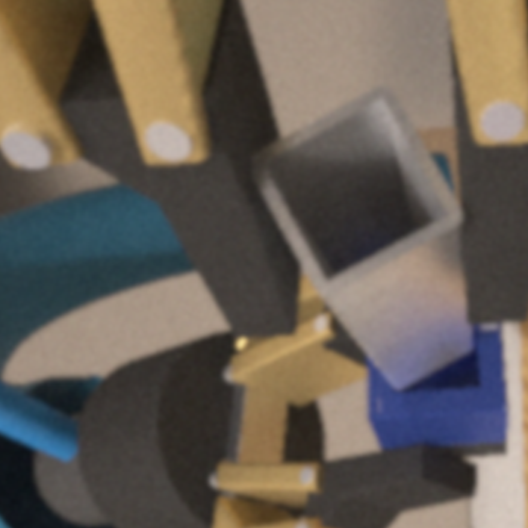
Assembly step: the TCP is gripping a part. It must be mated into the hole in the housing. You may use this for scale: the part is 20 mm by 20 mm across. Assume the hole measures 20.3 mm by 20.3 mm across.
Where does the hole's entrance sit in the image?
(435, 350)

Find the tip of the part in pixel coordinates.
(414, 330)

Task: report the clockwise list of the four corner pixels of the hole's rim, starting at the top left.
(391, 315), (476, 309), (481, 387), (393, 393)

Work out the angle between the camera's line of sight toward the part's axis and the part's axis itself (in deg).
14°

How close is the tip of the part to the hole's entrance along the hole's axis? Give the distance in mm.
10.0 mm

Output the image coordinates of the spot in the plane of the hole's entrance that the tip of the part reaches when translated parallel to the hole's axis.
(418, 351)

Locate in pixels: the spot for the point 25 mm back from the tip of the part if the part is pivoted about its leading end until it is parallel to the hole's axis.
(401, 269)

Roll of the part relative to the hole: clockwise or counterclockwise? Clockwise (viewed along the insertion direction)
counterclockwise

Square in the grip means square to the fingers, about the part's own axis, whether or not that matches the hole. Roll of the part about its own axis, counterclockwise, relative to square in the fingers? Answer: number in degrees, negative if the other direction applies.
26

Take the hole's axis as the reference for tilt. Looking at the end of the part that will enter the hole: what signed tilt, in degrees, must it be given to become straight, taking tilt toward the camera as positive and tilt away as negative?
15°

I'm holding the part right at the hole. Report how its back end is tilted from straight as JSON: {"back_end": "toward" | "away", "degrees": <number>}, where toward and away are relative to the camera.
{"back_end": "toward", "degrees": 15}

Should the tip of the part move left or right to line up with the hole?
right

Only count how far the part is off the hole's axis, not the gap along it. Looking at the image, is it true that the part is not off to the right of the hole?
Yes
